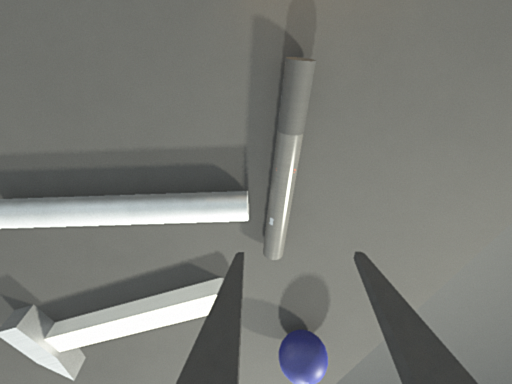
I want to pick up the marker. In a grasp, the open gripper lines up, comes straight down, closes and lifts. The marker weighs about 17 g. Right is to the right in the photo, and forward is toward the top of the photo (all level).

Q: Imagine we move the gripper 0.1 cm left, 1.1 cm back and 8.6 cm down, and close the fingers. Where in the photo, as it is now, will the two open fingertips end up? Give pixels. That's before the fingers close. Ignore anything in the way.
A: (246, 176) and (311, 176)

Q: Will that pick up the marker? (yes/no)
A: yes

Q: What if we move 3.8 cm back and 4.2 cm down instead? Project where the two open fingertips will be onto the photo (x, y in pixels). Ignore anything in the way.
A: (248, 252) and (321, 252)

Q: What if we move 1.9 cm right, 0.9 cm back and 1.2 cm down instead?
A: (289, 252) and (386, 251)

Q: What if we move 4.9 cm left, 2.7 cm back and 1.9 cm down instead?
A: (148, 269) and (234, 269)

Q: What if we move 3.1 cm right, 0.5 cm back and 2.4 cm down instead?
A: (312, 226) and (403, 226)

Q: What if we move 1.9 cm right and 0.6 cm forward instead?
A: (295, 243) and (408, 242)

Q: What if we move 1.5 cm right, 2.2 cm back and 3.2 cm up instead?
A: (286, 372) and (414, 372)

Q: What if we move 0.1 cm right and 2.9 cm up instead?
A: (244, 323) and (386, 323)
